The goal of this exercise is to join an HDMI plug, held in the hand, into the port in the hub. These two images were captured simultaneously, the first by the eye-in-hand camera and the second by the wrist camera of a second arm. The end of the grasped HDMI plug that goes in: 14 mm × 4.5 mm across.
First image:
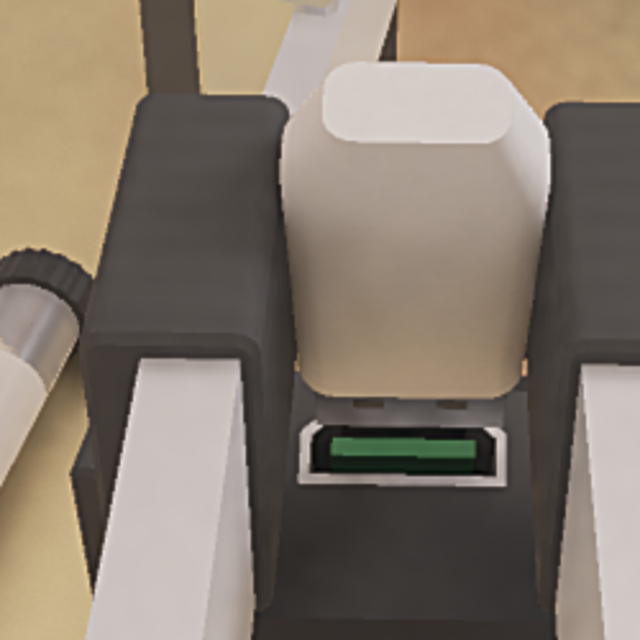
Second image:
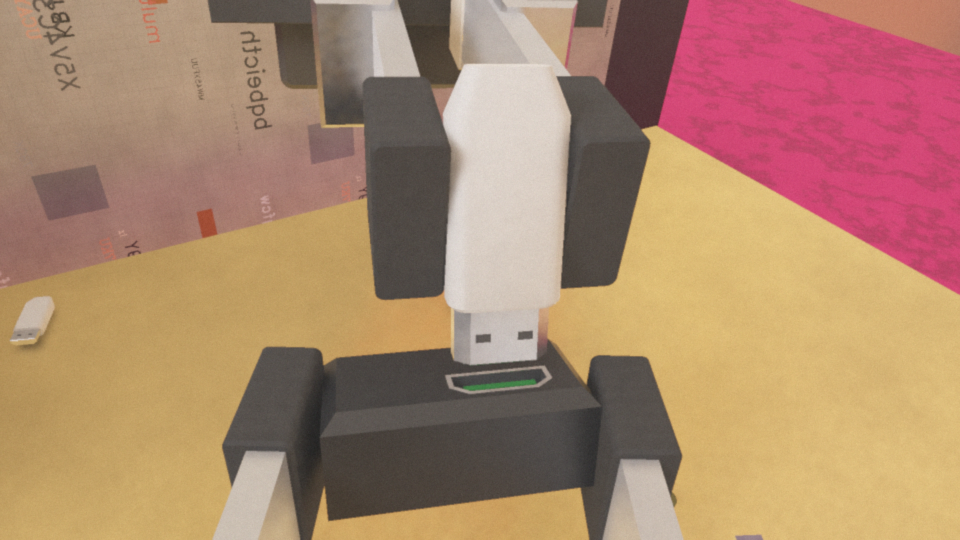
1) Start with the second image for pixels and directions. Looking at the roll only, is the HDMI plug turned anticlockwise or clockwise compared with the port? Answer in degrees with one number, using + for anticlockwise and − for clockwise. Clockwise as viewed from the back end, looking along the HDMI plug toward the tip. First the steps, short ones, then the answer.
Across its tip, its midline runs from [453, 360] to [545, 352]
Matched to the port, that would run from [453, 360] to [545, 352]
So it's rolled about 0°
Final answer: 0

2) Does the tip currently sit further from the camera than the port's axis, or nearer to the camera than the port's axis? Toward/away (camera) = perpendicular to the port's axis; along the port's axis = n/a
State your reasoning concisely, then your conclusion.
The second image: tip at [500, 356], port at [500, 380]
The first image: tip at [410, 399], port at [403, 443]
Let g be the gap along the axis, d the offset away from the second image's camera, and s the offset to the right in the second image
s ≈ 0.0 mm
In the second image it looks 3.5 mm out along the axis: 0.88 g + 0.47 d = 3.5
In the first image it looks 3.3 mm out along the axis: 0.35 g - 0.92 d + 0.19 s = 3.3
Solving: g = 4.9 mm, d = -1.7 mm
Final answer: Nearer

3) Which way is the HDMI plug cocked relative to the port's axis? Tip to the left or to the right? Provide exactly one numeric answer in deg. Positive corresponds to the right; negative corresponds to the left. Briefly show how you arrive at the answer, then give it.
Tip at [500, 356]
30 mm back along its center line: [505, 153]
If it were straight, that would be at [501, 151]
The difference has a component of 4.4 px to the right
At about 7.57 px/mm, that's 4.4 / 7.57 = 0.6 mm
Its back end leans asin(0.6 / 30) = 1° that way, so its tip points to the left
Final answer: -1

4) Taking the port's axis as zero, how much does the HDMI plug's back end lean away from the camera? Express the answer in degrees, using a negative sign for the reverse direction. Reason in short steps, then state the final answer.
Tip at [500, 356]
30 mm back along its center line: [505, 153]
If it were straight, that would be at [501, 151]
The difference has a component of 1.0 px nearer to the camera
At about 1.11 px/mm, that's 1.0 / 1.11 = 0.9 mm
Its back end leans asin(0.9 / 30) = 2° that way, so its tip points further from the camera
Final answer: -2
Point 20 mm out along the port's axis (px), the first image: [408, 338]
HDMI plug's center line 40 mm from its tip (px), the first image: [417, 111]
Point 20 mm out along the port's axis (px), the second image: [500, 255]
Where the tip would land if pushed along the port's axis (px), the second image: [500, 385]
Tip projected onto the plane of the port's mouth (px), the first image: [409, 423]
